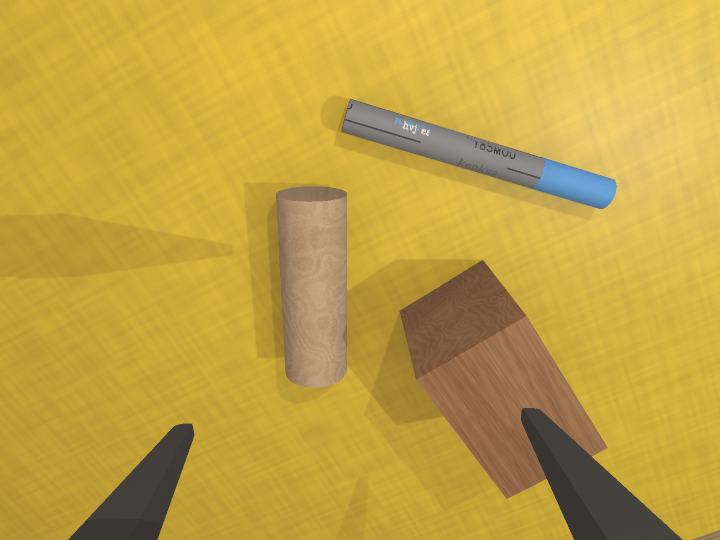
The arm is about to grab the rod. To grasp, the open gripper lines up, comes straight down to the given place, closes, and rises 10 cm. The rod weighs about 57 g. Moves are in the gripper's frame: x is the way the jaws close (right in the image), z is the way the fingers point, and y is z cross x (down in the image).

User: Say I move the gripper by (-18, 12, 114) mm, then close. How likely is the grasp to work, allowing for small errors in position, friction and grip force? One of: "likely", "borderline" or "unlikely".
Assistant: borderline
